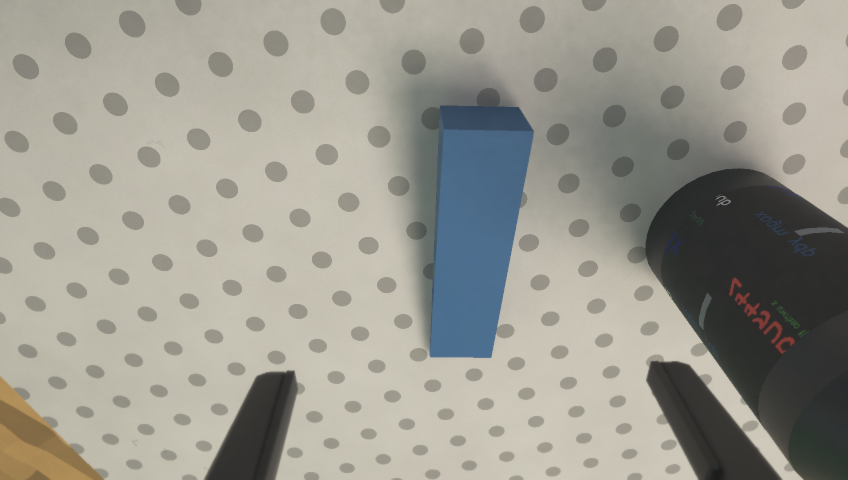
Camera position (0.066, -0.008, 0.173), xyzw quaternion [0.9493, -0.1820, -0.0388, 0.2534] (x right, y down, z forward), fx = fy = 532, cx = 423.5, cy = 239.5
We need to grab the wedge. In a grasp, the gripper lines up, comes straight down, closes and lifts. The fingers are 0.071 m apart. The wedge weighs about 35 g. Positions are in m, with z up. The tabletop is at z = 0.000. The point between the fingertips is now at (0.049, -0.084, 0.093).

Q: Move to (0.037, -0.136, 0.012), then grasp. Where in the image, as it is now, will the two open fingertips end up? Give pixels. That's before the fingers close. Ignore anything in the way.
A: (375, 326) and (559, 322)

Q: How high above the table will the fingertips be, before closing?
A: 0.012 m

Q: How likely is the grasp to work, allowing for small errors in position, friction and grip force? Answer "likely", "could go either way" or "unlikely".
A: unlikely
